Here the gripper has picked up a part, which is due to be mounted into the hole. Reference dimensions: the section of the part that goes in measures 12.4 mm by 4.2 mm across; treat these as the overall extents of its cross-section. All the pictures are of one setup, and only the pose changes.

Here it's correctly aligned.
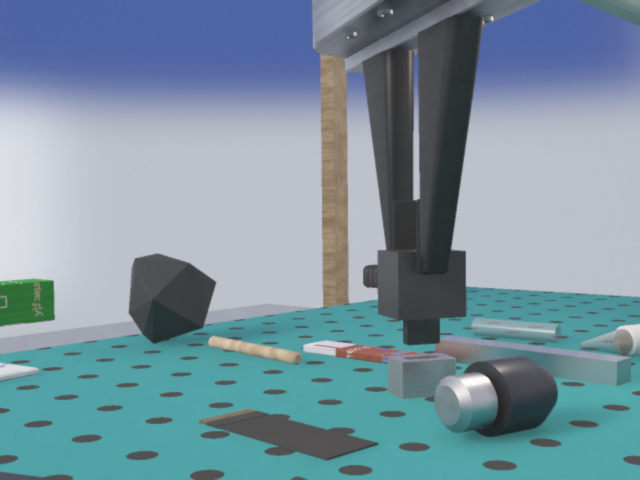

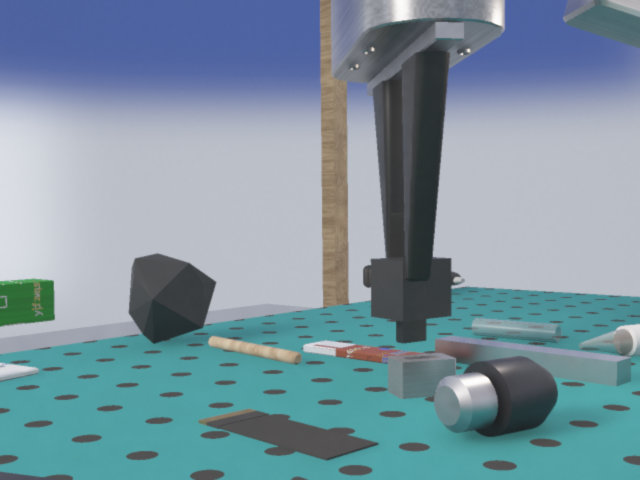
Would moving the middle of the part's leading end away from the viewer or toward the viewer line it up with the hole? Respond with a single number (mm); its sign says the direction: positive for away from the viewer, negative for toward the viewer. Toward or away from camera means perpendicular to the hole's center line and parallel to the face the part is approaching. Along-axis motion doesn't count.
-34.6
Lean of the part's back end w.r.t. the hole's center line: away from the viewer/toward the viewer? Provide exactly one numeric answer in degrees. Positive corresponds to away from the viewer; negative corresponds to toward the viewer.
0
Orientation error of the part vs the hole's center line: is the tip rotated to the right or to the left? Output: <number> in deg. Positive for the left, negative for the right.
0
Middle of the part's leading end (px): (411, 341)
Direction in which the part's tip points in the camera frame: [0.01, 1.00, 0.03]

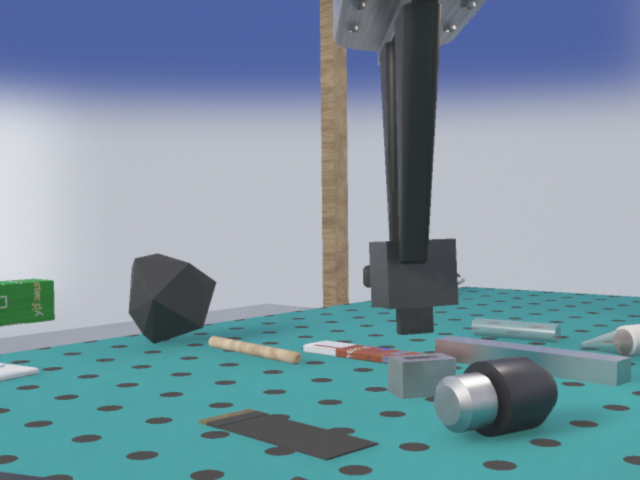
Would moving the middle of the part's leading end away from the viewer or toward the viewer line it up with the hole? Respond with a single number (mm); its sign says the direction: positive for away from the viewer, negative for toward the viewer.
+0.5
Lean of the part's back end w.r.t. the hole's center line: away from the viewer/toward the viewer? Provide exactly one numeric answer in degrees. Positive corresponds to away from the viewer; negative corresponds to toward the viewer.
+2
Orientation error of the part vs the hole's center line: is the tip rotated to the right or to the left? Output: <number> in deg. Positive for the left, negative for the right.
-2
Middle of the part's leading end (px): (415, 333)
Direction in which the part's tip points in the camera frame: [0.04, 1.00, 0.00]

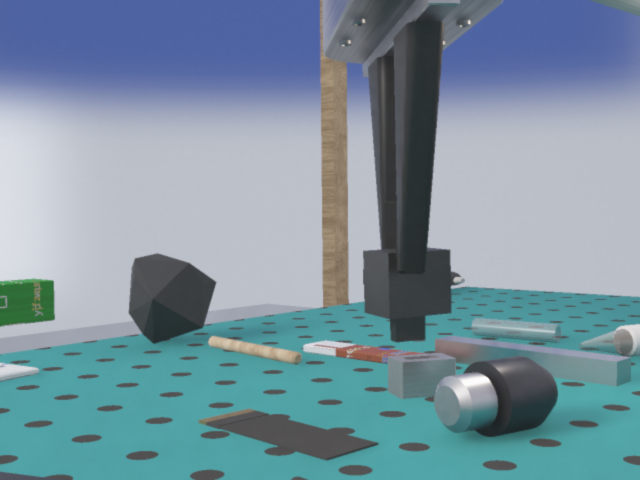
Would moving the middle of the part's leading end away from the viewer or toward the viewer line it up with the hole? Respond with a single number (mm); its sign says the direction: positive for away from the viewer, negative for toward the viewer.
-8.8
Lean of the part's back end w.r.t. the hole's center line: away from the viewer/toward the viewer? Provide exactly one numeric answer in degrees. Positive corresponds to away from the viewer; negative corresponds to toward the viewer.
-1
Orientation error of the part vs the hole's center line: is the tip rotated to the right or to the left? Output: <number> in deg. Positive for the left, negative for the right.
-1
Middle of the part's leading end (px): (408, 340)
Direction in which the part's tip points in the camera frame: [0.03, 1.00, 0.05]

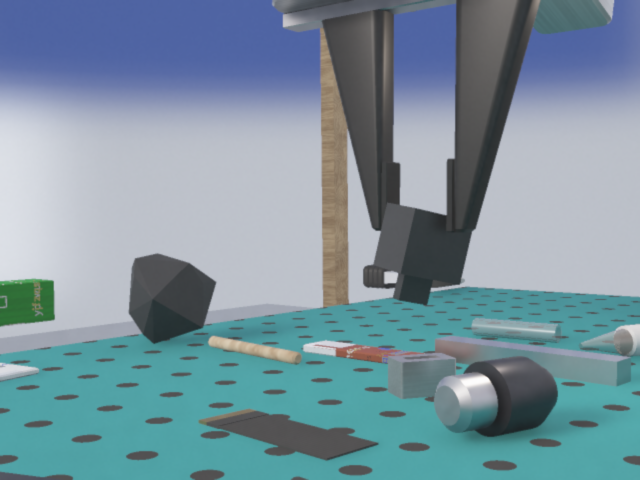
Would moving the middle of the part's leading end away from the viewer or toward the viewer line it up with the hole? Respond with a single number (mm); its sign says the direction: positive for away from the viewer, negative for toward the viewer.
-4.2
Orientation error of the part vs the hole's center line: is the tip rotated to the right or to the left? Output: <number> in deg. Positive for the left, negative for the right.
+13
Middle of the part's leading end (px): (409, 301)
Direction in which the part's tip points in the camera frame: [-0.22, 0.98, 0.04]

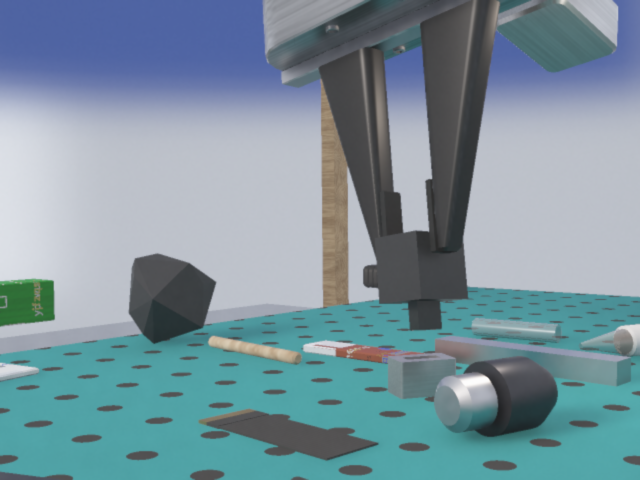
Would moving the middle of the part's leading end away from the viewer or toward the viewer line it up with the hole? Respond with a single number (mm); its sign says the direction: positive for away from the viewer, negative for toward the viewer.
+4.7
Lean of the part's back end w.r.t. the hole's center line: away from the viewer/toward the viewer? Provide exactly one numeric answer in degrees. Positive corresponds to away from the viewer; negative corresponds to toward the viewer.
+9
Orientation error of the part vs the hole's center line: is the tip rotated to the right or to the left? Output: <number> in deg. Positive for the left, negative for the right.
-4
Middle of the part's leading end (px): (426, 330)
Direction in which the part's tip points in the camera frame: [0.06, 0.99, -0.14]
